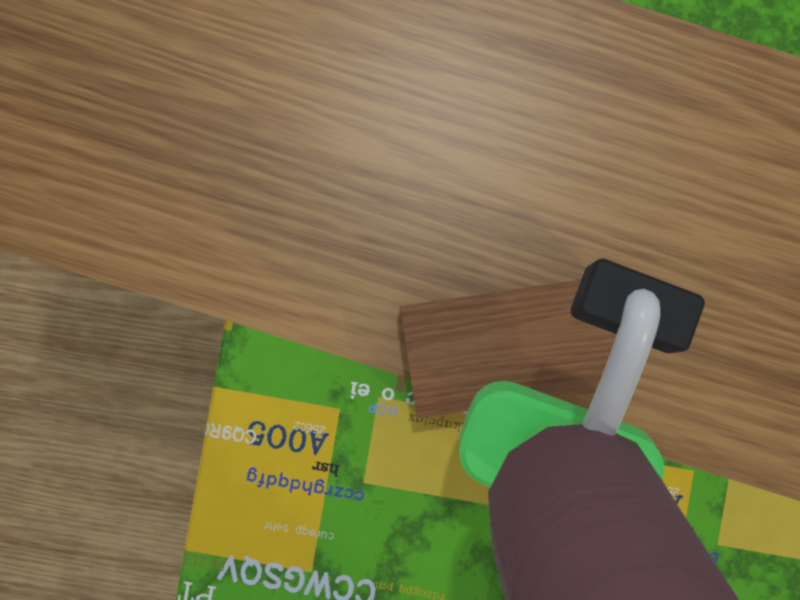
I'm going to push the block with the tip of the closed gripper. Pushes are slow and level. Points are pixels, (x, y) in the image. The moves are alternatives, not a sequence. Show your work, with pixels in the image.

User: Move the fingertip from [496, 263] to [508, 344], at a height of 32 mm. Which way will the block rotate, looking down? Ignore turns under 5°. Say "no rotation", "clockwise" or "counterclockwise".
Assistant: Center of mass: [508, 346]
Looking along the push, its line passes 1 mm right of the center of mass.
That leaves almost no lever to turn it.
Answer: no rotation

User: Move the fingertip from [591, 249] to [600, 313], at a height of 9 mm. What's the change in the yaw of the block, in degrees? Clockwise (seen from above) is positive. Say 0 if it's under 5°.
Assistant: Center of mass: [508, 346]
Looking along the push, its line passes 57 mm left of the center of mass.
Pushing on the left turns it clockwise.
Answer: 21
